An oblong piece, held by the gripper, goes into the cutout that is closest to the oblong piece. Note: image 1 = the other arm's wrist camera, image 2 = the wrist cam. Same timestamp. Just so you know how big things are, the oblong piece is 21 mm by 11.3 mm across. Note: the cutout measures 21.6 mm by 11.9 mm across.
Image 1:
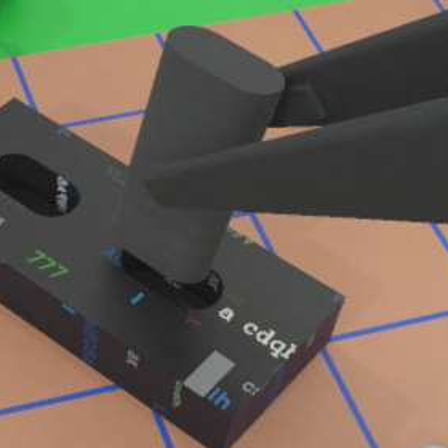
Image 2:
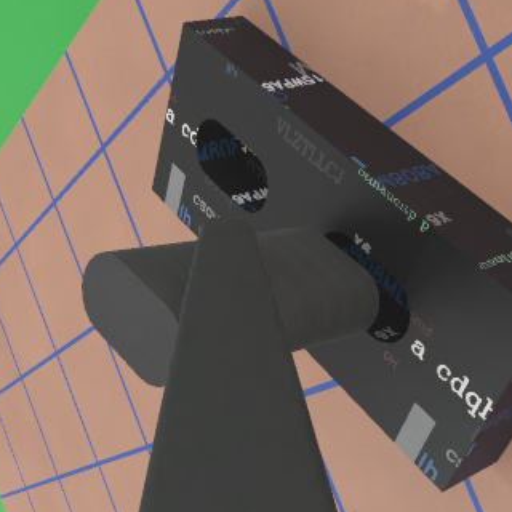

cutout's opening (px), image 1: (171, 272)
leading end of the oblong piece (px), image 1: (160, 248)
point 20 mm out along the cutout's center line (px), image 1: (183, 195)
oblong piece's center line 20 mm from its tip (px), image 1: (190, 160)
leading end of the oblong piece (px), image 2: (326, 280)
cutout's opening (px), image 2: (360, 286)
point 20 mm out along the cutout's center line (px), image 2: (261, 321)
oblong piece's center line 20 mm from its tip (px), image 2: (238, 297)
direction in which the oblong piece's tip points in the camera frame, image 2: [0.72, -0.14, 0.68]
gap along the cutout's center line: 4.2 mm
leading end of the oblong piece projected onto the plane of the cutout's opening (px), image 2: (346, 273)
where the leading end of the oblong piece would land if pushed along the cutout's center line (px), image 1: (157, 263)
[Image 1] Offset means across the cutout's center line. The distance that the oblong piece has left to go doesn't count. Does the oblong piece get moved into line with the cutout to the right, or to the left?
right
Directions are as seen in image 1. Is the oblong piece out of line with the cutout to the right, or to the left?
left
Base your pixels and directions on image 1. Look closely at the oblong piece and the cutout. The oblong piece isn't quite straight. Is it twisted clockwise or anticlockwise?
anticlockwise
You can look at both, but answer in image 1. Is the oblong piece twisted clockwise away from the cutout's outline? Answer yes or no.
No
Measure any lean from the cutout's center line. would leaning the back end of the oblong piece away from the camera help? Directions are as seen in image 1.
no
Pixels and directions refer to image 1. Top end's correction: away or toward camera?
toward
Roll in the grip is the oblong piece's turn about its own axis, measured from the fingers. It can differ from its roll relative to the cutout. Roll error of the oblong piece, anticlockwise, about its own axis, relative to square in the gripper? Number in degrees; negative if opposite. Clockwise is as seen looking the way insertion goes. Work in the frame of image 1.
-8
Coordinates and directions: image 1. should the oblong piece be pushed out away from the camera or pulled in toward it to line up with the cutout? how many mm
pulled in toward the camera, 1.7 mm
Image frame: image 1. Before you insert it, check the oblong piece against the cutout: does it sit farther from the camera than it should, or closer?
Farther
